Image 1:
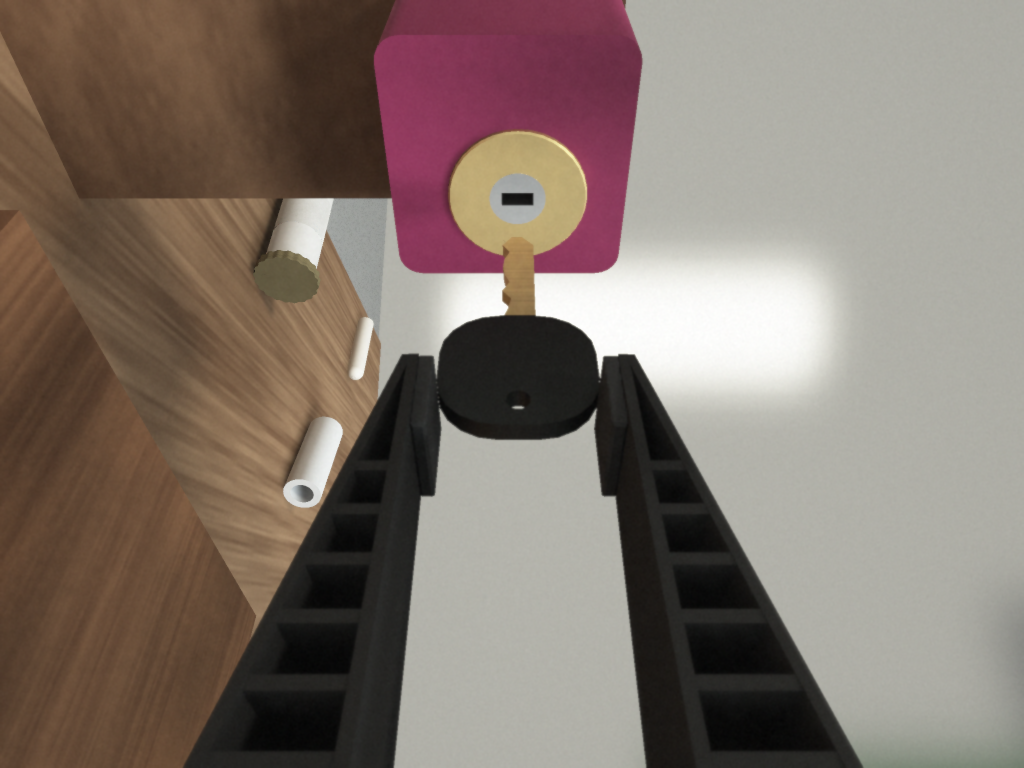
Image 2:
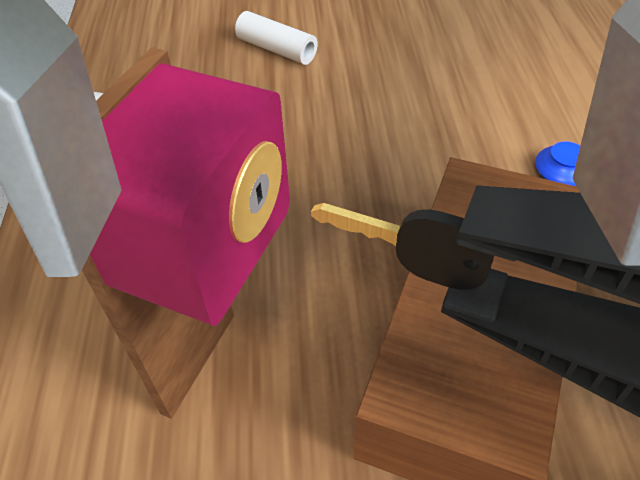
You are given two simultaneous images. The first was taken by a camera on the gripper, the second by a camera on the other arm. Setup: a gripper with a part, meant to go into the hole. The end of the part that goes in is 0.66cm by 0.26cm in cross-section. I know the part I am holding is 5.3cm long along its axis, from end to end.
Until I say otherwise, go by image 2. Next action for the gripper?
It's lined up and straight, so slide it straight in.
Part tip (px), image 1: (516, 242)
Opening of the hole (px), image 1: (517, 199)
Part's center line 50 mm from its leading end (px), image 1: (518, 419)
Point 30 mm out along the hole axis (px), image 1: (518, 277)
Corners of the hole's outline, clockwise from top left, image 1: (501, 193), (533, 193), (533, 205), (501, 205)
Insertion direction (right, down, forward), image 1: [0.00, -0.69, 0.72]
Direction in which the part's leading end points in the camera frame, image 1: [0.00, -0.69, 0.72]
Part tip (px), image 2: (312, 210)
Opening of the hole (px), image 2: (259, 193)
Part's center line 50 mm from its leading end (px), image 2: (481, 262)
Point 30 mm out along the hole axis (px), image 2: (352, 222)
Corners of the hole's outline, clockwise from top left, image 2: (260, 181), (262, 198), (258, 205), (255, 188)
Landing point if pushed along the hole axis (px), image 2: (259, 194)
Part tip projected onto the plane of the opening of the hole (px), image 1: (516, 199)
